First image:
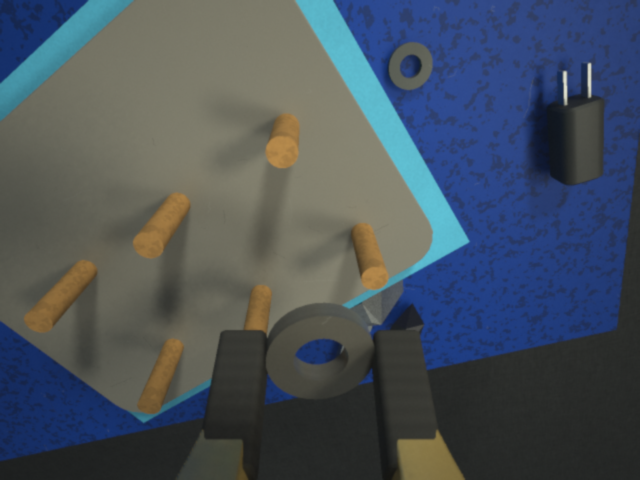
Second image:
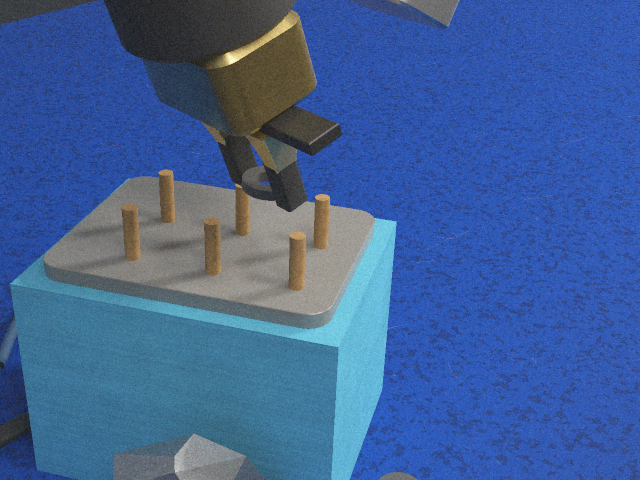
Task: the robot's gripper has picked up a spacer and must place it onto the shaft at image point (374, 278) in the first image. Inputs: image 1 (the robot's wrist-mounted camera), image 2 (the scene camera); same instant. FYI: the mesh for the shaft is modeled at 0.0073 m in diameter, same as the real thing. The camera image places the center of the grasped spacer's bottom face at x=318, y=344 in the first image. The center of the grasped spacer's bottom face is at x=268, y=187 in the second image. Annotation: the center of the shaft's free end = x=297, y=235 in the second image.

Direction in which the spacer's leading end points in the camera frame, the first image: [-0.11, -0.46, 0.88]
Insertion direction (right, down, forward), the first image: [-0.03, -0.47, 0.88]
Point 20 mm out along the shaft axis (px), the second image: x=299, y=195
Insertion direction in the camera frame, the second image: [-0.04, 0.88, 0.48]
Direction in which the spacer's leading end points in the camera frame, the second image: [-0.09, 0.85, 0.52]
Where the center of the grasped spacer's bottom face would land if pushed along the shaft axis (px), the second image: x=267, y=225
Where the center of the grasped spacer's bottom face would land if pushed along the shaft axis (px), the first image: x=316, y=295

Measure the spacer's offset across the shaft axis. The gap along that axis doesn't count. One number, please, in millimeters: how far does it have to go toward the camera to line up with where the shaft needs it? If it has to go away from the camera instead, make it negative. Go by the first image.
+2.5 mm

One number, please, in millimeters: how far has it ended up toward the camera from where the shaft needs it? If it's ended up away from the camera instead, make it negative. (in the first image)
-2.5 mm

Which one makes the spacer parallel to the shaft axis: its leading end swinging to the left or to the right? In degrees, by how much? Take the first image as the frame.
Right, 4°

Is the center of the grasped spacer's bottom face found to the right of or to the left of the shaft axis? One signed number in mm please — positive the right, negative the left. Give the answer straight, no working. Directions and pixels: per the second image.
-13.6
